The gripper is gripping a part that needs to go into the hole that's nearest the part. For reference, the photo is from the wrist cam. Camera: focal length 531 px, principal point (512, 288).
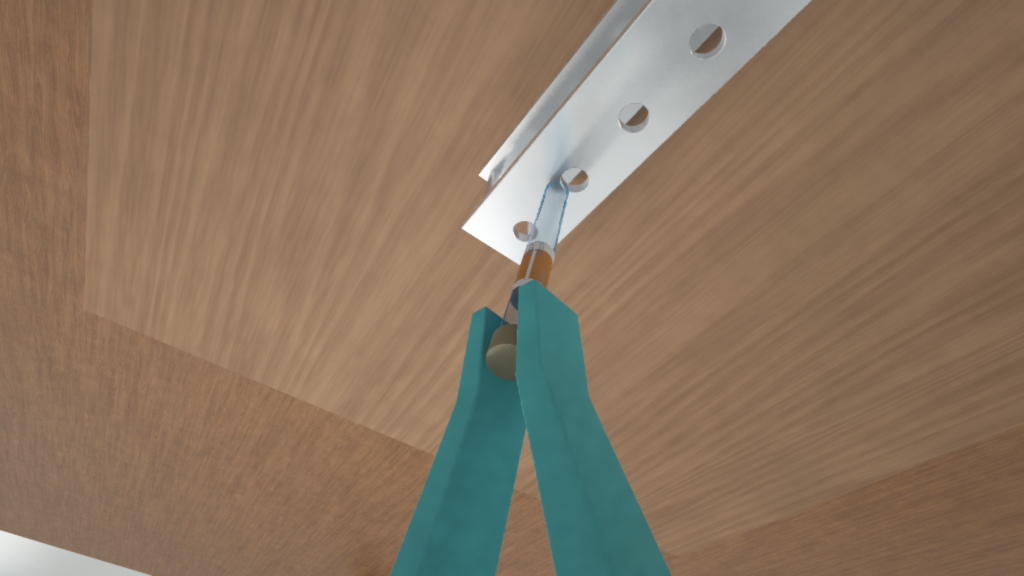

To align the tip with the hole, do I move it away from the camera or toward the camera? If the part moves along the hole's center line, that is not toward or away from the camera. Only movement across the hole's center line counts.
toward
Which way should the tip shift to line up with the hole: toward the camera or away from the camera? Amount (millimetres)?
toward, 3.4 mm
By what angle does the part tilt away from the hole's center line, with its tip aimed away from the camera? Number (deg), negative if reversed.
8
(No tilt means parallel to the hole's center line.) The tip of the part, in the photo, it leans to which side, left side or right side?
right
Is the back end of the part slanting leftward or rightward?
It slants leftward.
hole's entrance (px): (574, 180)
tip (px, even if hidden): (557, 190)
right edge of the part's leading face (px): (568, 191)
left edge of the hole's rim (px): (561, 179)
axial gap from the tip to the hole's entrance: 2.4 mm
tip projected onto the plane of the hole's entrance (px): (557, 187)
